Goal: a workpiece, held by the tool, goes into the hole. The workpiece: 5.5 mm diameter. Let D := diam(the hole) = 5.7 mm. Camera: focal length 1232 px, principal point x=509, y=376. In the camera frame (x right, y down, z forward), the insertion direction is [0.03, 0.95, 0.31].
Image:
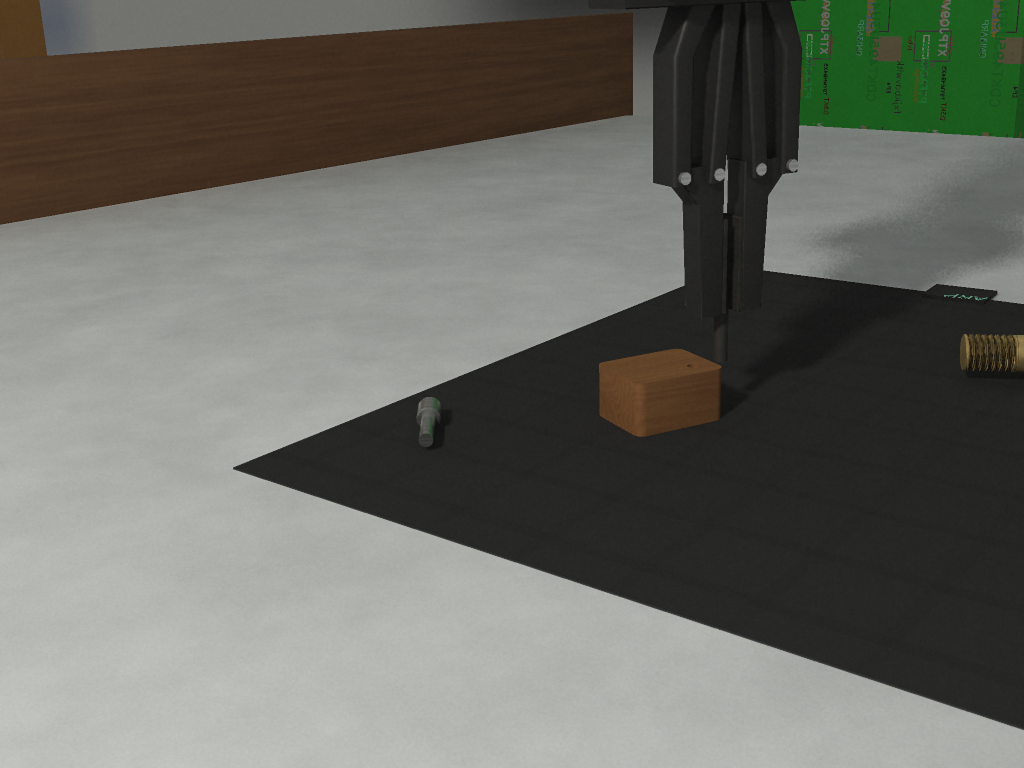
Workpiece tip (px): x=720, y=360
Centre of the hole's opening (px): x=694, y=365
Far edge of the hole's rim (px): x=694, y=363
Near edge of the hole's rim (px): x=694, y=368
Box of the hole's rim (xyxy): [687, 363, 701, 368]
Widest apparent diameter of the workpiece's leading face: 14 px
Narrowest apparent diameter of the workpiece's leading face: 4 px
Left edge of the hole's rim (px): x=687, y=365
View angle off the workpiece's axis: 73°
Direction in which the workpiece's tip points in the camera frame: [0.03, 0.95, 0.31]
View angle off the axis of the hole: 72°
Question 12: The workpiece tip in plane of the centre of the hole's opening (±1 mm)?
Yes
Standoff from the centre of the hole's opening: 0.1 mm
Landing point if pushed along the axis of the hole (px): x=720, y=360
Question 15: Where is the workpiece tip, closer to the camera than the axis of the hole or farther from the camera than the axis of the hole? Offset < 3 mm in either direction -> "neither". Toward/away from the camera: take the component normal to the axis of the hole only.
Farther
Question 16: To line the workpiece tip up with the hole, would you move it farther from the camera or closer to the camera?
Closer
